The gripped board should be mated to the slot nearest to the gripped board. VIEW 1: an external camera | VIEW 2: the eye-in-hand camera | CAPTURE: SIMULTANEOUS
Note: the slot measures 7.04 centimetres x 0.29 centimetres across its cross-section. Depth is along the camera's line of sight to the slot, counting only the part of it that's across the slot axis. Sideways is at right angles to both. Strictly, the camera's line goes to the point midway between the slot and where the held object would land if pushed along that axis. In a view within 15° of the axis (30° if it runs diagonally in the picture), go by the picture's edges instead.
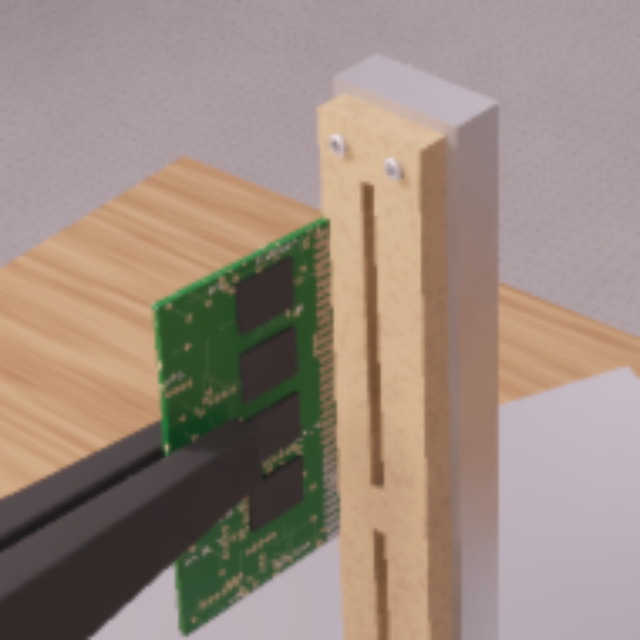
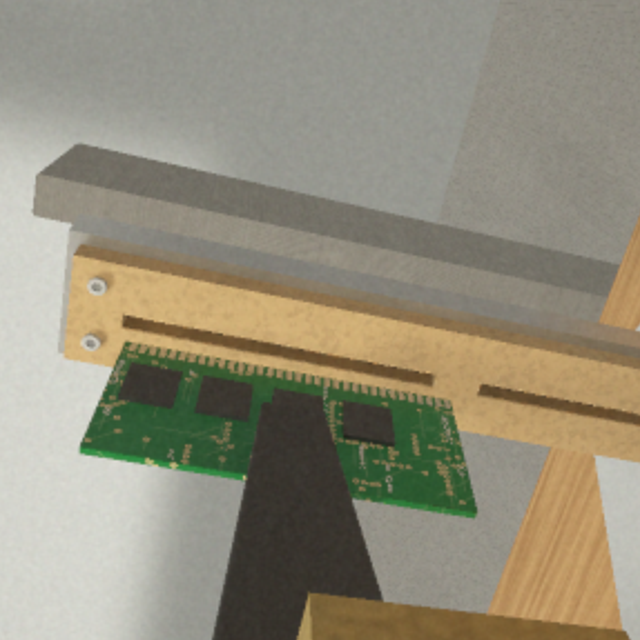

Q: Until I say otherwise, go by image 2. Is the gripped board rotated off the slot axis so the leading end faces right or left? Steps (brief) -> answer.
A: Leading end at (291, 374)
10 mm back along its center line: (289, 398)
If it were straight, that would be at (291, 397)
The difference has a component of 2.4 px left
At about 5.02 px/mm, that's 2.4 / 5.02 = 0.5 mm
Its tail end leans asin(0.5 / 10) = 3° that way, so its leading end points right
Answer: Right

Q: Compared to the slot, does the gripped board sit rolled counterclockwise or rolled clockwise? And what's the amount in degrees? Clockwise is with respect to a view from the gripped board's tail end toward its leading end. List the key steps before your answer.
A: Across its leading end, its midline runs from (131, 345) to (443, 401)
Matched to the slot, that would run from (131, 341) to (442, 405)
So it's rolled about 2° counterclockwise
Answer: 2° counterclockwise

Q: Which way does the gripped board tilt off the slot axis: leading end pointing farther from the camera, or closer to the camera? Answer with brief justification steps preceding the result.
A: Leading end at (291, 374)
10 mm back along its center line: (289, 398)
If it were straight, that would be at (291, 397)
The difference has a component of 1.4 px farther from the camera
At about 4.37 px/mm, that's 1.4 / 4.37 = 0.3 mm
Its tail end leans asin(0.3 / 10) = 2° that way, so its leading end points closer to the camera
Answer: Closer

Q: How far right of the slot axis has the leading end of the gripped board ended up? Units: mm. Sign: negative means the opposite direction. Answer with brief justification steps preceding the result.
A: Leading end at (291, 374), slot at (284, 352)
Gap along the axis ≈ 11.7 mm
Pushed straight in, it lands at (290, 349)
Its miss has a component of 6.2 px right
Scale that way ≈ 4.53 px/mm
Offset = 6.2 / 4.53 = 1.4 mm
Answer: 1.4
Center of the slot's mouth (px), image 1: (372, 344)
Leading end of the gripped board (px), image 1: (333, 380)
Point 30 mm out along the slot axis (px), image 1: (258, 422)
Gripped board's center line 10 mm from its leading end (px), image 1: (293, 404)
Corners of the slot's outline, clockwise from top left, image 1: (360, 182), (372, 187), (383, 492), (372, 486)
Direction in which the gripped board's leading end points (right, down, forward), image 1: [0.69, -0.32, 0.65]
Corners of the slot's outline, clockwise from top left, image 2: (124, 315), (436, 375), (432, 386), (123, 327)
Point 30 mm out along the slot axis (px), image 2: (285, 420)
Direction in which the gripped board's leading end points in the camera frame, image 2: [-0.02, -0.53, 0.85]
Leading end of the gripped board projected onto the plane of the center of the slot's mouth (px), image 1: (376, 351)

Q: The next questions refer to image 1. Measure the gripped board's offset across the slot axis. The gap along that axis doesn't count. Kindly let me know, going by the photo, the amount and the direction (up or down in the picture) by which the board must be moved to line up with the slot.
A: Up, 1.5 mm
